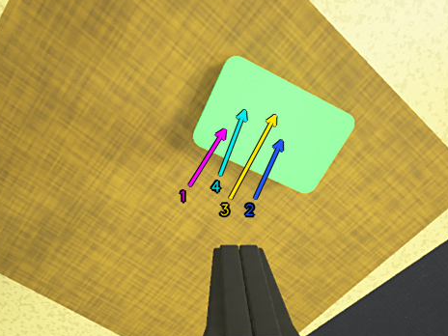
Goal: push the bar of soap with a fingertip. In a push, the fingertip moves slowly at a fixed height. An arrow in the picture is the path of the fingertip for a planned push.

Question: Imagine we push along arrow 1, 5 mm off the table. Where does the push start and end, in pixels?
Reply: From [190, 185] to [224, 130]

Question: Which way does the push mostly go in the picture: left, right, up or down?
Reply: up

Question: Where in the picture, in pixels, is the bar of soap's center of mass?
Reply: [269, 126]

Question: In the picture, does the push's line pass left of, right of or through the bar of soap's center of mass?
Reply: Left of it

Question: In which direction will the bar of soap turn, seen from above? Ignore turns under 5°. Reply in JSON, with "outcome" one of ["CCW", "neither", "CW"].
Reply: {"outcome": "CW"}
